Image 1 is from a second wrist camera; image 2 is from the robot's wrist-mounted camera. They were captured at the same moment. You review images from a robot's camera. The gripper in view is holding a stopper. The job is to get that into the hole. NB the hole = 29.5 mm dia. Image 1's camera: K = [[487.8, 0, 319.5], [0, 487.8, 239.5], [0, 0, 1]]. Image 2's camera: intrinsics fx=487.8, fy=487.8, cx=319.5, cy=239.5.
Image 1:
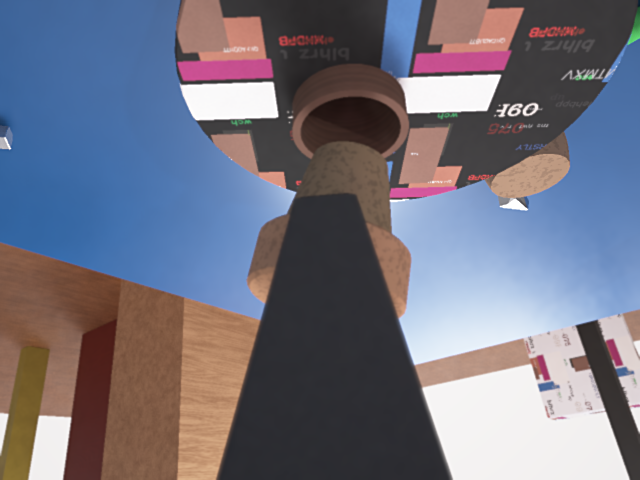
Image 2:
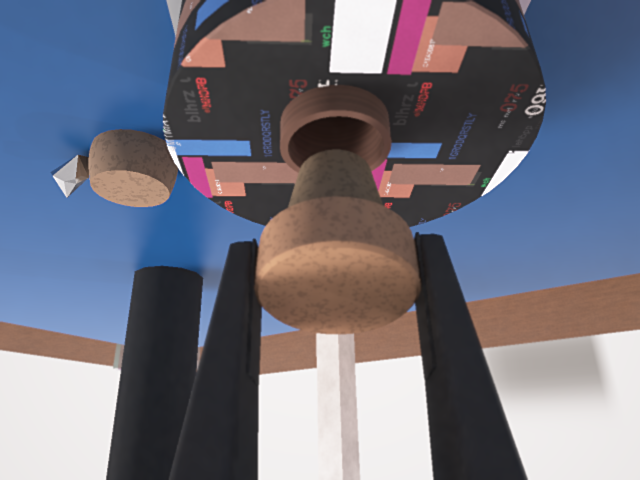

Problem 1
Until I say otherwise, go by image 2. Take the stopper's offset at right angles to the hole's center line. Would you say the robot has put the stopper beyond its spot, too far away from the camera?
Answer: No
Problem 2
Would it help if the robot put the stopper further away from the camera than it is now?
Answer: Yes
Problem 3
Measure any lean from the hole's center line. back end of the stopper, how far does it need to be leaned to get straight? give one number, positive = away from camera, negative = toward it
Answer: +12°
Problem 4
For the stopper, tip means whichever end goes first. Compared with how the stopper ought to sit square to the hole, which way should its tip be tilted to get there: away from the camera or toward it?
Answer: Toward it
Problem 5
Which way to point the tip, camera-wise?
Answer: Toward the camera.
